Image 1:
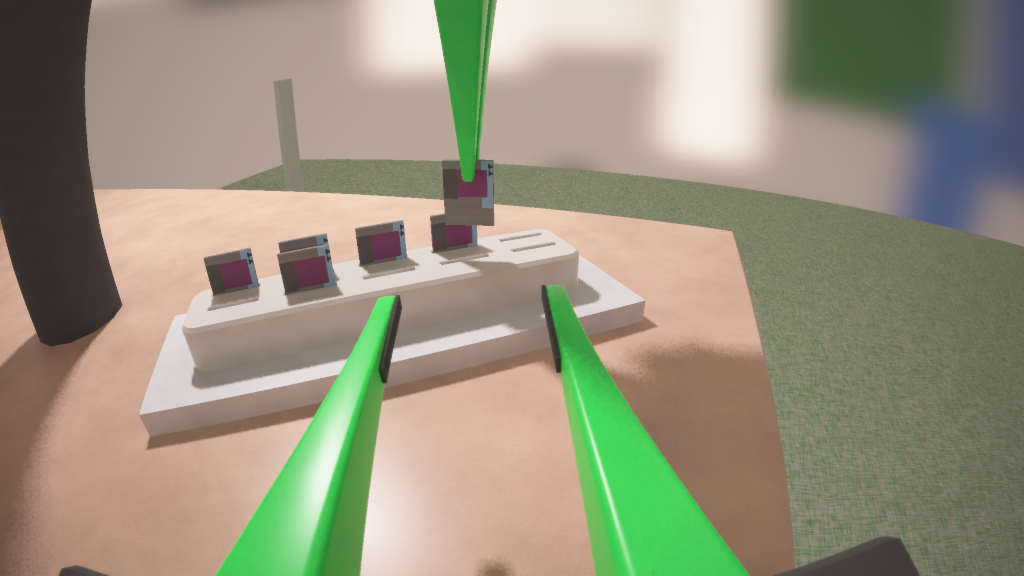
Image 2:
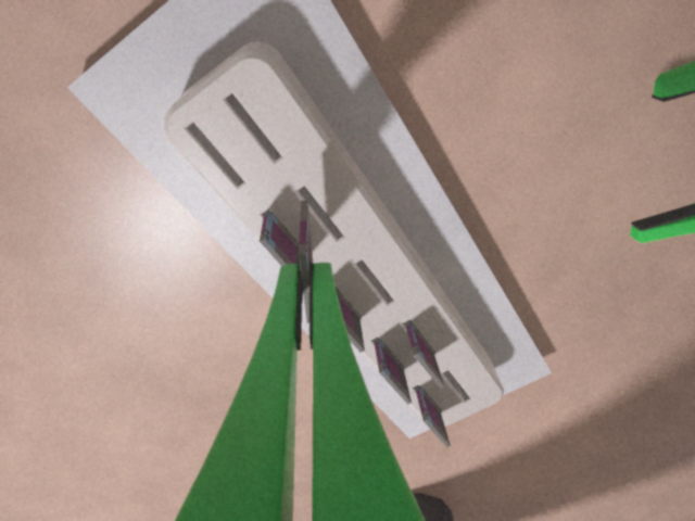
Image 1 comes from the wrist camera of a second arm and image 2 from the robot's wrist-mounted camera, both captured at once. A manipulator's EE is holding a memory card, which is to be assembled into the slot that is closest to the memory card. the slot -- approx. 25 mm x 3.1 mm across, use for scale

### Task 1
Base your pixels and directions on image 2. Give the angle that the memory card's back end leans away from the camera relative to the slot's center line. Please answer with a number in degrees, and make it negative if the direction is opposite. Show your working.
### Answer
Leading end at [307, 232]
30 mm back along its center line: [306, 285]
If it were straight, that would be at [307, 285]
The difference has a component of 0.1 px towards the camera
At about 2.93 px/mm, that's 0.1 / 2.93 = 0.0 mm
Its back end leans asin(0.0 / 30) = 0° that way
So: 0
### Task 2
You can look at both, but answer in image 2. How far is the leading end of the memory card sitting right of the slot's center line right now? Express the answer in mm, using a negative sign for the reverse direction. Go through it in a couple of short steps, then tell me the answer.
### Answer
Leading end at [307, 232], slot at [321, 214]
Gap along the axis ≈ 16.0 mm
Pushed straight in, it lands at [307, 211]
Its miss has a component of 14.1 px left
Scale that way ≈ 2.77 px/mm
Offset = 14.1 / 2.77 = 5.1 mm
So: -5.1
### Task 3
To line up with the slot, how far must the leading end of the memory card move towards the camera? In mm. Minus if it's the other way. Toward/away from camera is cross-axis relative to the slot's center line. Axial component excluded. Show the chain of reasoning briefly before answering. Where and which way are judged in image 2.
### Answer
Image 2: leading end at [307, 232], slot at [321, 214]
Image 1: leading end at [469, 224], slot at [465, 259]
Let g be the gap along the axis, d the offset away from image 2's camera, and s the offset to the right in image 2
s ≈ -5.1 mm
In image 2 it looks 5.8 mm out along the axis: 0.46 g + 0.89 d + 0.03 s = 5.8
In image 1 it looks 16.5 mm out along the axis: 0.92 g + 0.11 d - 0.37 s = 16.5
Solving: g = 16.1 mm, d = -1.6 mm
So: -1.6
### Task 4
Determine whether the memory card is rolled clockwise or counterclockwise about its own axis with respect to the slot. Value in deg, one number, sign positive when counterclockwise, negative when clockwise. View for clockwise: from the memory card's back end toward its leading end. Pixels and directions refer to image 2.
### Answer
-31
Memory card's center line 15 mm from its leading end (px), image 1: [468, 194]
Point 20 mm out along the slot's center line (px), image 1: [463, 220]
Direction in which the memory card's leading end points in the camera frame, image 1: [0.00, 0.90, 0.44]
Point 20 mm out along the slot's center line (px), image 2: [323, 242]
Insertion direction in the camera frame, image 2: [-0.07, -0.54, 0.84]
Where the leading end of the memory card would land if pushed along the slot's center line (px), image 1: [471, 255]
